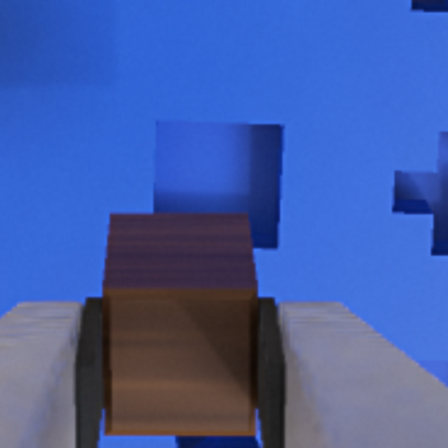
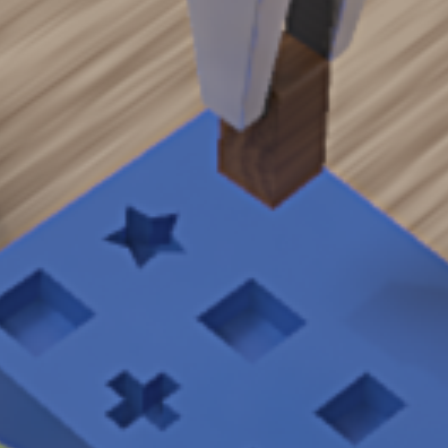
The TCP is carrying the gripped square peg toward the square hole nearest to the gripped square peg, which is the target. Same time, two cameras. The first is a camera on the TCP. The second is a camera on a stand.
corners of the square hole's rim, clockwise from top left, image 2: x=195, y=318, x=251, y=277, x=308, y=322, x=251, y=364
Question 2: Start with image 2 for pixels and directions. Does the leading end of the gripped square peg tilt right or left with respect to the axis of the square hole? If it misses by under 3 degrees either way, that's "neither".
neither
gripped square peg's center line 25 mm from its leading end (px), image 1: x=180, y=359
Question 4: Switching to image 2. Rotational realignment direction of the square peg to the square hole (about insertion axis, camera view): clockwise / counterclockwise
clockwise
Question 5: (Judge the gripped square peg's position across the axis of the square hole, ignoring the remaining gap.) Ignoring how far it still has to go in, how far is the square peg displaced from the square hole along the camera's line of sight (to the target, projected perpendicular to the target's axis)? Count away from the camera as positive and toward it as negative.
+4.5 mm
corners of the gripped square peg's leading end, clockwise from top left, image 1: x=118, y=218, x=239, y=218, x=238, y=334, x=119, y=334
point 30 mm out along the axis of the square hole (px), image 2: x=262, y=200
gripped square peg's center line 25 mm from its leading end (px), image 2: x=276, y=66
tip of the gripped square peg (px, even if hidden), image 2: x=270, y=174
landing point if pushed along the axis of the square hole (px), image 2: x=258, y=300
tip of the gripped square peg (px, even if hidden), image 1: x=178, y=276
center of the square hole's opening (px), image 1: x=217, y=185
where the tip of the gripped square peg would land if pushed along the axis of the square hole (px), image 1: x=179, y=204
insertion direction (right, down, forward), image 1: [0.00, -0.23, 0.97]
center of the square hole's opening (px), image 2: x=251, y=320
